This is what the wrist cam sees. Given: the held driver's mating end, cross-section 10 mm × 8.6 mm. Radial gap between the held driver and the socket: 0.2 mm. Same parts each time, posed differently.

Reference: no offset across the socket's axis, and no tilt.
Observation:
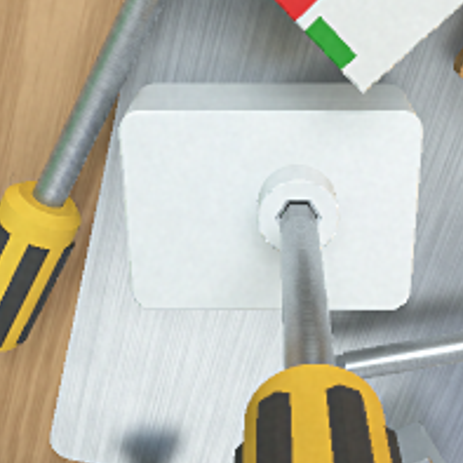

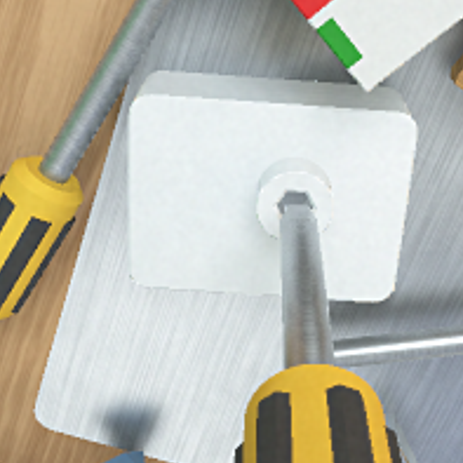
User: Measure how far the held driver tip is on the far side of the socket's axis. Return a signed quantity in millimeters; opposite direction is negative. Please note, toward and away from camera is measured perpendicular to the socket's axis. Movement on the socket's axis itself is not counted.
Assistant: -1.8

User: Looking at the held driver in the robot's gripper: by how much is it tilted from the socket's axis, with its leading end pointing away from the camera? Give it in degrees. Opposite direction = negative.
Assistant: 0
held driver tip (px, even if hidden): (298,218)
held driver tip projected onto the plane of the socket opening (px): (297,202)
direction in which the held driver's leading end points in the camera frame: [0.00, -0.41, 0.91]

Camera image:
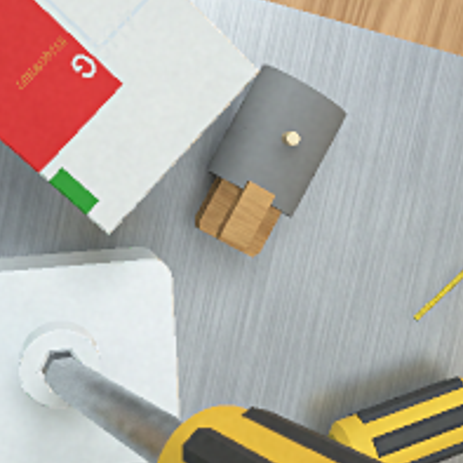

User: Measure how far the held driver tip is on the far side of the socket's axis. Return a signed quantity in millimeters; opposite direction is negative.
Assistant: -2.0

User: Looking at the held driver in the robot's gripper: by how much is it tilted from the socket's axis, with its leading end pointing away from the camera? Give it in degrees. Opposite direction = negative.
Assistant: 2
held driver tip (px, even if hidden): (62,374)
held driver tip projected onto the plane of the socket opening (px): (60,362)
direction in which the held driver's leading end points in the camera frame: [-0.52, -0.04, 0.85]
